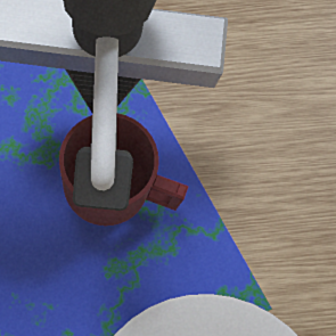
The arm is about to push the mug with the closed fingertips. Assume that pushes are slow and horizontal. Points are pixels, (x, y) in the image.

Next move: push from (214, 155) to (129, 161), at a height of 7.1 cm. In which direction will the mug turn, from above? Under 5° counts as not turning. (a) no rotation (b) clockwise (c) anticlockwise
a
